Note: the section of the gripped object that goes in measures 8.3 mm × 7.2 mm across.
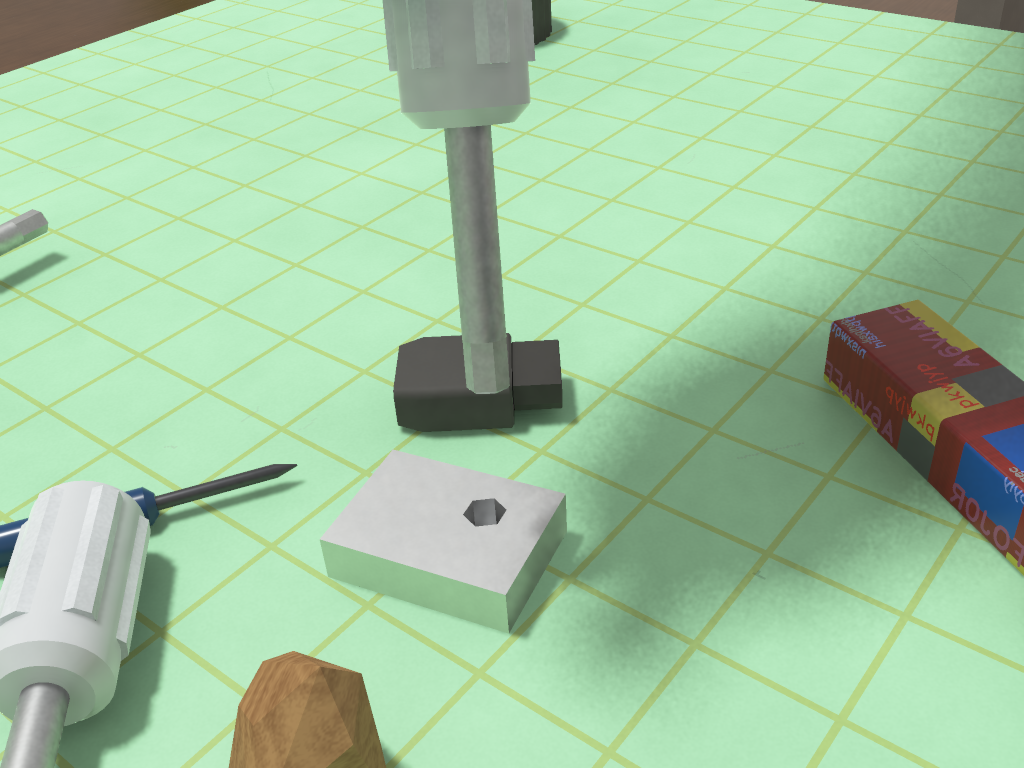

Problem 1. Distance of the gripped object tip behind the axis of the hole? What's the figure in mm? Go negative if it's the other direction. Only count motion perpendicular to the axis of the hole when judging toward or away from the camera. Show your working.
Leading end at (488, 389), hole at (484, 512)
Gap along the axis ≈ 32.9 mm
Pushed straight in, it lands at (499, 516)
Its miss has a component of 5.6 px toward the viewer
Scale that way ≈ 3.29 px/mm
Offset = 5.6 / 3.29 = 1.7 mm
Final answer: -1.7
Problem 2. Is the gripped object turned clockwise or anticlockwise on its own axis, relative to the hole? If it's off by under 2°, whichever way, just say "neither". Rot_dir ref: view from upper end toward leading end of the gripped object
Clockwise
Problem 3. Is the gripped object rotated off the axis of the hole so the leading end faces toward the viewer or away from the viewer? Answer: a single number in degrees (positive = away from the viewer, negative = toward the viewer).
-20
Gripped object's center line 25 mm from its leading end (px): (477, 258)
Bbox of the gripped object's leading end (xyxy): [470, 384, 506, 394]
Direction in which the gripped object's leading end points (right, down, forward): [0.07, 0.96, 0.27]
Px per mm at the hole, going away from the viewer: 3.3
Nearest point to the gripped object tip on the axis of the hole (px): (472, 385)
